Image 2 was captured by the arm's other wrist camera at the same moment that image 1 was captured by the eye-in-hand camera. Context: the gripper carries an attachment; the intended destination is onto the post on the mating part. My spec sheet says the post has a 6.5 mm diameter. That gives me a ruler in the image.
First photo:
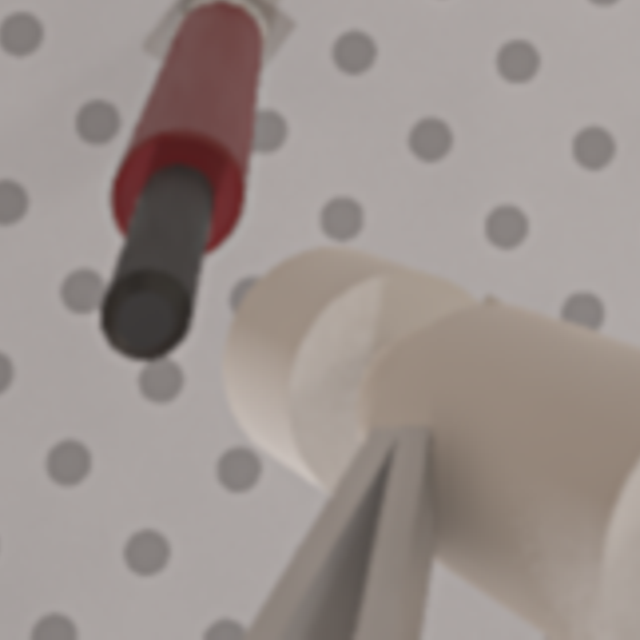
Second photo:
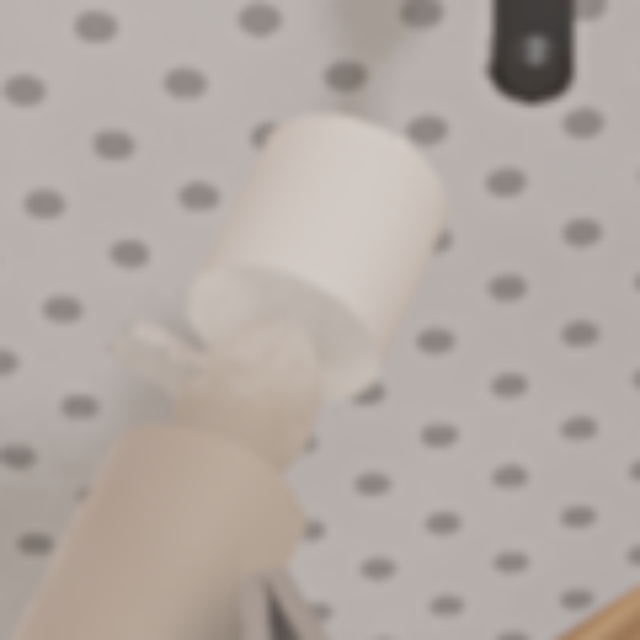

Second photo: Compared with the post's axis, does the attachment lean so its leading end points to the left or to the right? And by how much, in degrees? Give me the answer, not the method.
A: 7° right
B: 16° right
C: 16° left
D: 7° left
B

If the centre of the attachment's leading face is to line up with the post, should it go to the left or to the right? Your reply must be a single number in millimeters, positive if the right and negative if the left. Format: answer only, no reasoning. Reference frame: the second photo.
12.1

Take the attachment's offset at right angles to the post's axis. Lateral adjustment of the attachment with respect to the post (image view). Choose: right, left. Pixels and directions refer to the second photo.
Right

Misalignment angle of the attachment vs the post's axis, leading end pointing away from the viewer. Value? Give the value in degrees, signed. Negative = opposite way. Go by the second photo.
-8

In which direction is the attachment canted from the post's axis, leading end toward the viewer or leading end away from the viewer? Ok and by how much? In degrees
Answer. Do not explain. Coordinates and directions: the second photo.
toward, 8°

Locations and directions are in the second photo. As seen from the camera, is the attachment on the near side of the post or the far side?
far

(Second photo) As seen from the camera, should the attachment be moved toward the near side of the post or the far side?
near
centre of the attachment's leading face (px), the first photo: (325, 353)
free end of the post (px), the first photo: (145, 320)
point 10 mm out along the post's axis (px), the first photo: (134, 361)
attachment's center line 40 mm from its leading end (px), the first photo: (581, 479)
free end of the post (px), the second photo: (531, 83)
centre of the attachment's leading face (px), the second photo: (356, 181)
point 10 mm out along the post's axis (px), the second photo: (528, 174)
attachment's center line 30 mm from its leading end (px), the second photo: (194, 517)
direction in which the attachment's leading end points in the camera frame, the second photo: [0.31, -0.72, 0.61]
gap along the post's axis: 10.0 mm
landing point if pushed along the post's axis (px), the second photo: (365, 90)
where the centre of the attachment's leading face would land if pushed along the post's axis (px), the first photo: (323, 313)

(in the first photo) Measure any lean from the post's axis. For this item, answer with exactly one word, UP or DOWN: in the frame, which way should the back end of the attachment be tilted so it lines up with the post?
DOWN
